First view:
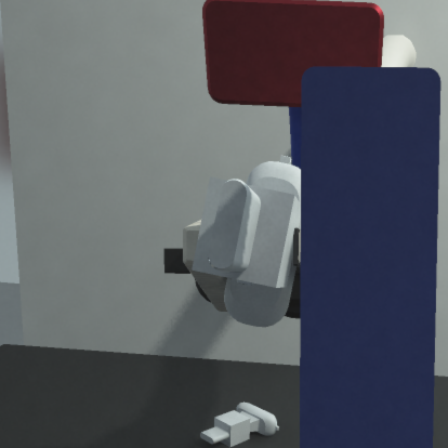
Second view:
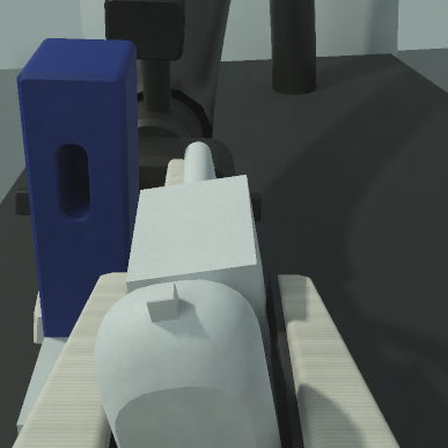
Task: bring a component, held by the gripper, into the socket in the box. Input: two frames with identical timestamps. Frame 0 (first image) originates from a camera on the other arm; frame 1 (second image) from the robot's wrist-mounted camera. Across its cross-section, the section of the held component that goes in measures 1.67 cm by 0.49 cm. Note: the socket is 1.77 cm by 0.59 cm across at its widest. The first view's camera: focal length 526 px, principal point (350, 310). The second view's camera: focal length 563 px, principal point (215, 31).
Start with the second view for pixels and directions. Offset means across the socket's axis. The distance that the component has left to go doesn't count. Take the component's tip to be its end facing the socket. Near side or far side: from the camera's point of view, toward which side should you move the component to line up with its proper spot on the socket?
Far side
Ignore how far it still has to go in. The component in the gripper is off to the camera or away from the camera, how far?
To the camera, 7 mm.
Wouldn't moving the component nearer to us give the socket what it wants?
No
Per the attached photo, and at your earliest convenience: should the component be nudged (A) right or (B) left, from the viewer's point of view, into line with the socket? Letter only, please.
B
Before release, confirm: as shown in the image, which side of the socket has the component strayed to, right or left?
Right
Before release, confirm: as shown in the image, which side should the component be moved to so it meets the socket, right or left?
Left
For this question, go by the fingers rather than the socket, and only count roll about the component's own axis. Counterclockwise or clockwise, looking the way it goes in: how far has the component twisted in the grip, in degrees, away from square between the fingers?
counterclockwise, 11 degrees
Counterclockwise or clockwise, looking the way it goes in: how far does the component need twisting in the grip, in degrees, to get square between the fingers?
clockwise, 11 degrees
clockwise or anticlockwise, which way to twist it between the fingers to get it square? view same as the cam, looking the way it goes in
clockwise
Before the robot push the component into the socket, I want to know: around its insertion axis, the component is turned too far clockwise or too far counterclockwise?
Too far counterclockwise
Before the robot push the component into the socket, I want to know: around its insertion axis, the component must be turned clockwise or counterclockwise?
Clockwise
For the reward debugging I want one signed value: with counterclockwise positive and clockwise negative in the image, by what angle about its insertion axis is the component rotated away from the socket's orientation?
11°
